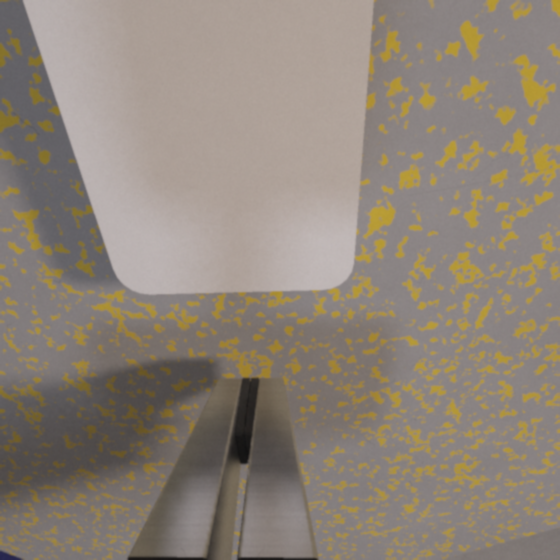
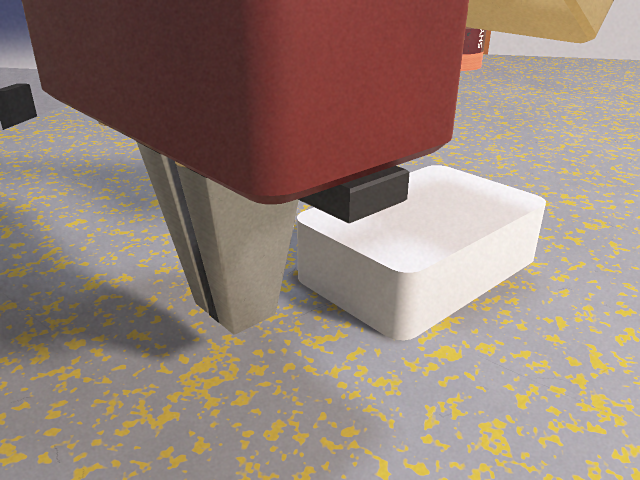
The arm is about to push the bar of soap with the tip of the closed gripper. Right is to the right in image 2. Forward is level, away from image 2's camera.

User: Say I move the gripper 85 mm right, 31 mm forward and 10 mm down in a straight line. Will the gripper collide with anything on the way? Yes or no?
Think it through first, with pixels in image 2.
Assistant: Path of the gripper's tip: (234, 310) to (516, 281)
Height above the table: 17 mm to 7 mm
After 34 mm, a finger hits the bar of soap at (391, 268).
Answer: Yes
